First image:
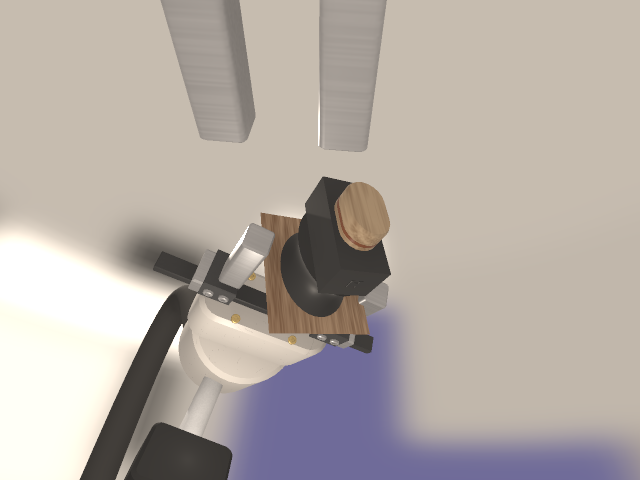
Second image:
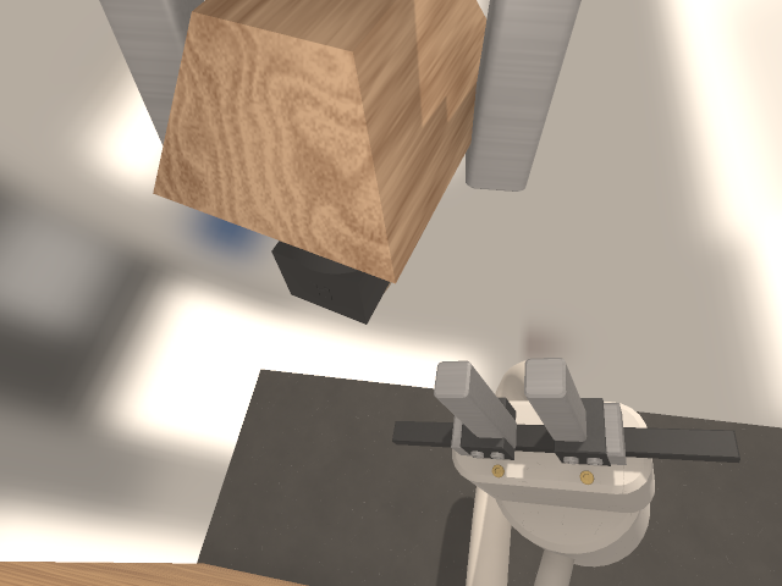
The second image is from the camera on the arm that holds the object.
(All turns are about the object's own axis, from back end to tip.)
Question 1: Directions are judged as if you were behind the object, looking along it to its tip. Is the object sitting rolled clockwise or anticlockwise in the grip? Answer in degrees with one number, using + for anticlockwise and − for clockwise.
-19
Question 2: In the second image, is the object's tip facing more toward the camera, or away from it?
away
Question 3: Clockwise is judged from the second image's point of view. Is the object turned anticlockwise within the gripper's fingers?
no
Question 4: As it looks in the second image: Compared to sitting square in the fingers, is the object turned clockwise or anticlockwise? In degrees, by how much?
clockwise, 19°
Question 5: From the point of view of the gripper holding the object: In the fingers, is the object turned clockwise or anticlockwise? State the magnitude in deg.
clockwise, 19°
